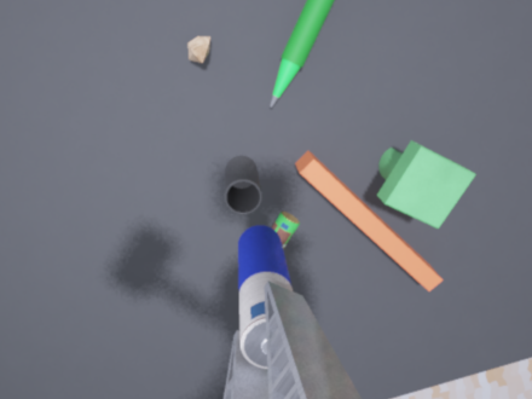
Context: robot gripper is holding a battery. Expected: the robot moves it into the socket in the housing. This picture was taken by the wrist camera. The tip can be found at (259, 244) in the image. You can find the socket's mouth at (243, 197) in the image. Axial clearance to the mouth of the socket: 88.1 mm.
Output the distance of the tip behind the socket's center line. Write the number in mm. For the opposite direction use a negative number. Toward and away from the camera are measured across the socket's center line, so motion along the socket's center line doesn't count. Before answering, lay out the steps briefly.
Tip at (259, 244), socket at (243, 197)
Gap along the axis ≈ 88.1 mm
Pushed straight in, it lands at (251, 183)
Its miss has a component of 12.8 px toward the viewer
Scale that way ≈ 1.38 px/mm
Offset = 12.8 / 1.38 = 9.3 mm
Answer: -9.3
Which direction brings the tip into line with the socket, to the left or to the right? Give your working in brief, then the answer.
Tip at (259, 244), socket at (243, 197)
Gap along the axis ≈ 88.1 mm
Pushed straight in, it lands at (251, 183)
Its miss has a component of 9.8 px to the right
Scale that way ≈ 1.47 px/mm
Offset = 9.8 / 1.47 = 6.7 mm
Answer: left
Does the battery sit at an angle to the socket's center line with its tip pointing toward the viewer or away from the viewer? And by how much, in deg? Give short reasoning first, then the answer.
If it were straight, the battery would be seen about 28° from end-on
It's seen about 28° from end-on
Its rear end leans 28 - 28 = 0°
Answer: 0°
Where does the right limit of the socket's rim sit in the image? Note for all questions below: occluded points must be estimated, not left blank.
(259, 195)
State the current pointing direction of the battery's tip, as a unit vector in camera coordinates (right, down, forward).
[-0.03, -0.35, 0.94]
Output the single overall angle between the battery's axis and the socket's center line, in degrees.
0
